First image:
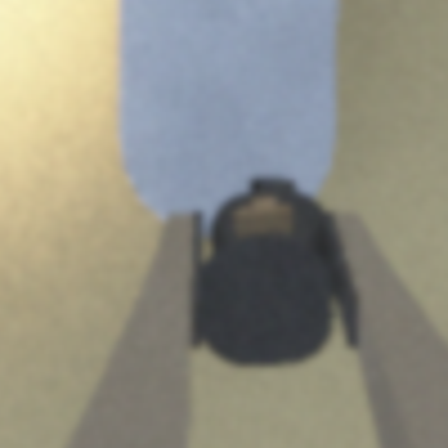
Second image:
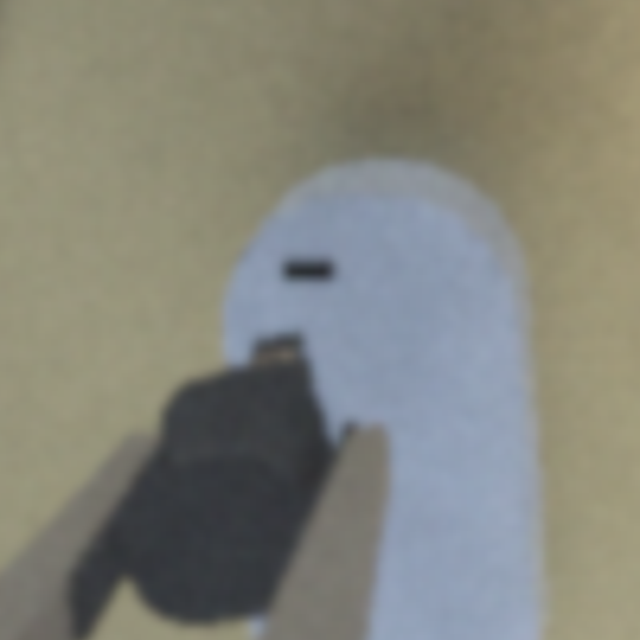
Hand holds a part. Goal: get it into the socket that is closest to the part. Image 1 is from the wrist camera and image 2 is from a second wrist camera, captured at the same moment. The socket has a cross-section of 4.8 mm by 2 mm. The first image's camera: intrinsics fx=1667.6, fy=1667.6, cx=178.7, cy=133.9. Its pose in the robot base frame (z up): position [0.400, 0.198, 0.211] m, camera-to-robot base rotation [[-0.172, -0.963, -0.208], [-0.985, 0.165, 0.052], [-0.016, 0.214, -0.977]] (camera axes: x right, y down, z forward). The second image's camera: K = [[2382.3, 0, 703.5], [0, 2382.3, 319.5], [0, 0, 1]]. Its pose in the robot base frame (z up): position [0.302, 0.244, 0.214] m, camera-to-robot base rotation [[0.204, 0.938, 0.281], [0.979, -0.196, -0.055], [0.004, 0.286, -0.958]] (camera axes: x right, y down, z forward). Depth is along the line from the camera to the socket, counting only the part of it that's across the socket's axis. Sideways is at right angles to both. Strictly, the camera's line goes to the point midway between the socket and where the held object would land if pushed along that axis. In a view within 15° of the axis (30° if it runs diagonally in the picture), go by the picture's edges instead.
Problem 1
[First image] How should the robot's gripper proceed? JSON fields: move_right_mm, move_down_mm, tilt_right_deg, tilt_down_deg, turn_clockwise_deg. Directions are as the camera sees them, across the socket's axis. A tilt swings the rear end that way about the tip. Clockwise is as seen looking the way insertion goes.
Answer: {"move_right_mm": -0.8, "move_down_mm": 2.9, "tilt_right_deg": 4, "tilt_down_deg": 0, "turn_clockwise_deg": 5}

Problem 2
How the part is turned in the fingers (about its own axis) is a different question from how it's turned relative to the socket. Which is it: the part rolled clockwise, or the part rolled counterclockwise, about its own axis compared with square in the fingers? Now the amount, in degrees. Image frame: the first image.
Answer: Unclear from this view: probably between 17° clockwise and 15° counterclockwise. I'd look again from closer, or from another side.

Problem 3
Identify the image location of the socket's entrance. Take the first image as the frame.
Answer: (268, 185)

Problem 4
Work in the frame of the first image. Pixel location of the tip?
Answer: (278, 185)

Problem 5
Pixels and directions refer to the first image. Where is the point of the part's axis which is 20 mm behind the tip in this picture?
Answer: (273, 231)

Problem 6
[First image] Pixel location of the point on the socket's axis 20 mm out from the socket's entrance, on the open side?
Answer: (274, 230)

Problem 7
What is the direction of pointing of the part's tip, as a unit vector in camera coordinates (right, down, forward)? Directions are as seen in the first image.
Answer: [0.09, -0.21, 0.97]

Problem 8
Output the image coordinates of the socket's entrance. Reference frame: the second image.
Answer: (308, 270)

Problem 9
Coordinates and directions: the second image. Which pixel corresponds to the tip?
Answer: (280, 341)

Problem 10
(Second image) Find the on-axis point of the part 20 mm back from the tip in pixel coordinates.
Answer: (255, 420)

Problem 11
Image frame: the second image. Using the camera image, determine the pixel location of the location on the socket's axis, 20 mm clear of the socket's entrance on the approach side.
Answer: (269, 337)

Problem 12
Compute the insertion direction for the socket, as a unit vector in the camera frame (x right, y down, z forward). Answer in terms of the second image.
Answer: [0.00, -0.29, 0.96]

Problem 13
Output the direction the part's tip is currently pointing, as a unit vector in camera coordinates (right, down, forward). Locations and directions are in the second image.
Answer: [-0.07, -0.29, 0.95]

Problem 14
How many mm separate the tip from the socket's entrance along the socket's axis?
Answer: 11.4 mm

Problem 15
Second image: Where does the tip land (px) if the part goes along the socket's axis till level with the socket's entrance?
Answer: (302, 302)

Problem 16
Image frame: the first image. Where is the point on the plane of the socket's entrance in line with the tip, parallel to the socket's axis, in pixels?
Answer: (274, 162)
